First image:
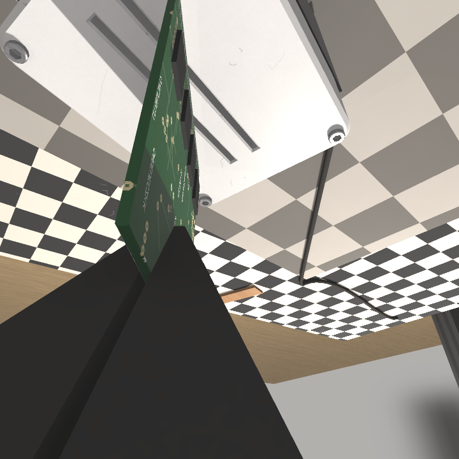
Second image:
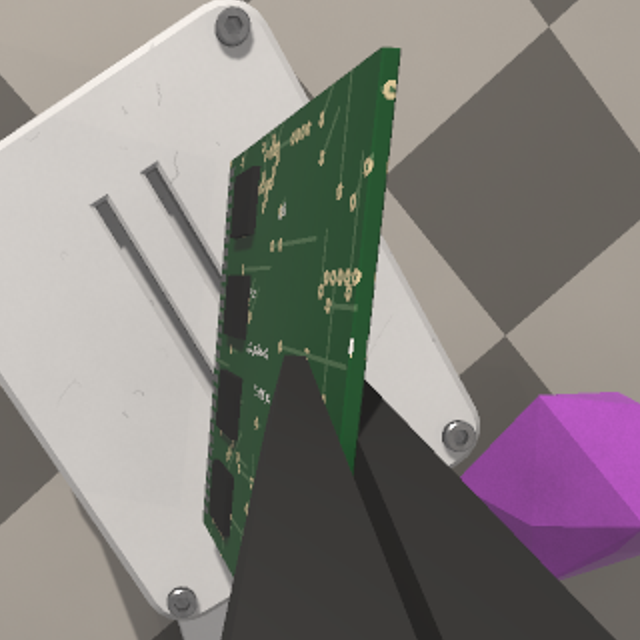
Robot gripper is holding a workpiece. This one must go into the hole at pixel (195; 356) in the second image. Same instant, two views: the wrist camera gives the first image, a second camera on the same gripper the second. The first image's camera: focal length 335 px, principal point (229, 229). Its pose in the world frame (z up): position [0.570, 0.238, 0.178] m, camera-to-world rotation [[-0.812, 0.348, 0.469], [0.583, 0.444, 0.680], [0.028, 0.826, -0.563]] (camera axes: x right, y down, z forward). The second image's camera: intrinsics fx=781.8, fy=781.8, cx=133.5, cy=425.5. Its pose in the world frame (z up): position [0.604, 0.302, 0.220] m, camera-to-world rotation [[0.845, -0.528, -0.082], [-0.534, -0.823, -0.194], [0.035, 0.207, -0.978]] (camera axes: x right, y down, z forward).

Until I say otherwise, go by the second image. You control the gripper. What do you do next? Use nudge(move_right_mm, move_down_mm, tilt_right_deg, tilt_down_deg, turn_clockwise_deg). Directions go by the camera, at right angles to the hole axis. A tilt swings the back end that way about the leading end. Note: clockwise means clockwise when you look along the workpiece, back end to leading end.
nudge(-3.6, 1.8, -2, 1, -36)
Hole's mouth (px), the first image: (200, 87)
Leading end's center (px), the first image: (189, 102)
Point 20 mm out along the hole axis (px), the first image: (199, 132)
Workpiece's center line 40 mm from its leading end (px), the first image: (175, 216)
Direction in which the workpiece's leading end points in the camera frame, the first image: [0.01, -0.84, 0.54]
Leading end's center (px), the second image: (220, 348)
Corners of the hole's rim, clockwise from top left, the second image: (95, 208), (107, 200), (287, 493), (276, 500)
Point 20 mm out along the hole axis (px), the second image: (211, 373)
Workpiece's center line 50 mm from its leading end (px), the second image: (312, 390)
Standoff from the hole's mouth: 4 mm
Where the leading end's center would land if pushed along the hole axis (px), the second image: (217, 346)
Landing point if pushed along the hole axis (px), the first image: (189, 93)
